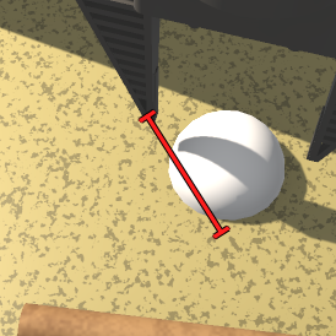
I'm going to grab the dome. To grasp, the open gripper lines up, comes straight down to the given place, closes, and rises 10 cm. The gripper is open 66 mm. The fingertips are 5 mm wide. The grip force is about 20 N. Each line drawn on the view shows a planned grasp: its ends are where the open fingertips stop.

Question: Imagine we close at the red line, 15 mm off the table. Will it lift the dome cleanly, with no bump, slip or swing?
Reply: No
